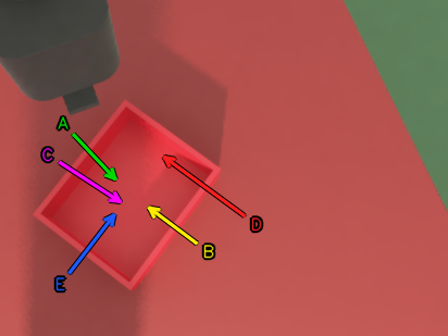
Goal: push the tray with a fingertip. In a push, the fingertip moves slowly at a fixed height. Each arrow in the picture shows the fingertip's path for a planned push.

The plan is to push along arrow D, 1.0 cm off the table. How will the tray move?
It slides, and turns counterclockwise by about 30° (seen from above).
